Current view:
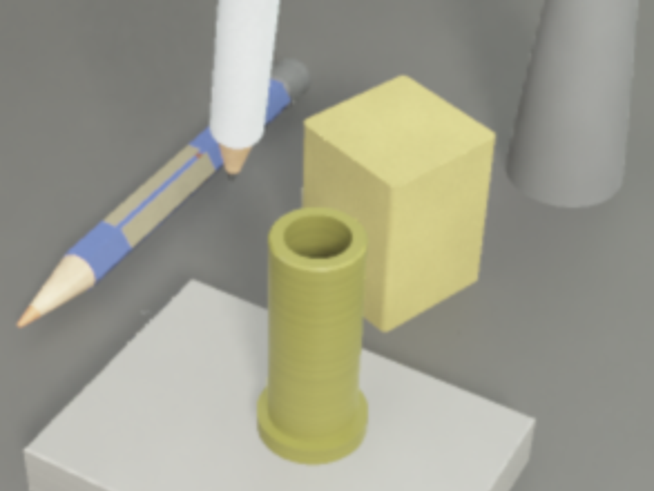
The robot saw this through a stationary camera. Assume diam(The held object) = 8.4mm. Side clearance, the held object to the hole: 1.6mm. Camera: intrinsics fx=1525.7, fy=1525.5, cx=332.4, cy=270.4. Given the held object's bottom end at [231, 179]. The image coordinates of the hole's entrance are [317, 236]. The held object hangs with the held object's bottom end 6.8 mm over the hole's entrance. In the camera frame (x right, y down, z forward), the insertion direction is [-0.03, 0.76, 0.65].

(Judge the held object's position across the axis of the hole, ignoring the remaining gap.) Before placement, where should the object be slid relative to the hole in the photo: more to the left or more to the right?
It should be slid more to the right.
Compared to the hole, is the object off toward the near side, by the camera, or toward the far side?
Toward the far side, 6 mm.
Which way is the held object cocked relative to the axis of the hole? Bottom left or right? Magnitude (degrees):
Left, 4°
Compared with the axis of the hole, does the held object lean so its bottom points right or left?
Left
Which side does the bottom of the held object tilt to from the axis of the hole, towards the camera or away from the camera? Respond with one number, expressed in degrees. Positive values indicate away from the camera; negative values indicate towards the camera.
+19
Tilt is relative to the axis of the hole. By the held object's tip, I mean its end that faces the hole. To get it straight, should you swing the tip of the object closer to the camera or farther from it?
closer
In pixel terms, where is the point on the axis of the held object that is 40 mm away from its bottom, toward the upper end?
[246, 26]
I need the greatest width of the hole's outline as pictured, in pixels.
69 px
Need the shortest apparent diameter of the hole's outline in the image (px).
44 px
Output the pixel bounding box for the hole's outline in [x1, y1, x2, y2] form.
[283, 215, 352, 259]
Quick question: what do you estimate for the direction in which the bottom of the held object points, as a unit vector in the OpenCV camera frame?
[-0.11, 0.50, 0.86]
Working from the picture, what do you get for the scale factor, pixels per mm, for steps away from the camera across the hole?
3.8
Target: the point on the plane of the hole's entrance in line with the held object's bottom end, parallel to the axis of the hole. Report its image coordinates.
[232, 211]
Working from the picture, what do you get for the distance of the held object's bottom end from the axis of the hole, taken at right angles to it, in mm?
16 mm
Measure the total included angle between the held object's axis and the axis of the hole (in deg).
20°
